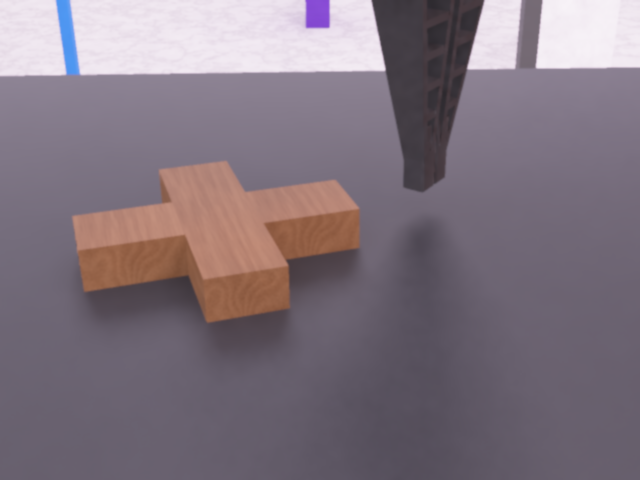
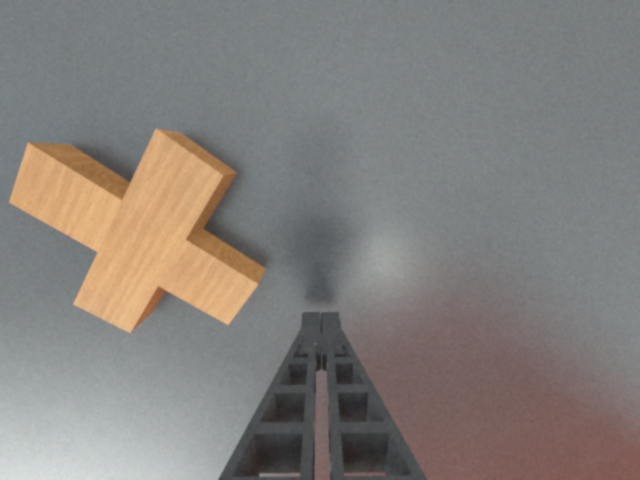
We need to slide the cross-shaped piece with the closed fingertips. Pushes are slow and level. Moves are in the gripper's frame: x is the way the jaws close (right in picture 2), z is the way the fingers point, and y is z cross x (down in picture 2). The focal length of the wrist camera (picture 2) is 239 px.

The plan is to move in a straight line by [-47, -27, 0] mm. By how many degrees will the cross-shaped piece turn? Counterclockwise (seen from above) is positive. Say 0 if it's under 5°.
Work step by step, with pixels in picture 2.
The push goes from [320, 319] to [226, 275].
In picture 2, it goes mostly left.
The center of mass is at [153, 239].
The push's line passes through the center of mass.
Pushing left, through the center of mass, slides it with almost no turn.
Answer: 0

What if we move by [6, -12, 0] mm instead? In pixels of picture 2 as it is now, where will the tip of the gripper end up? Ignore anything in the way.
[331, 300]
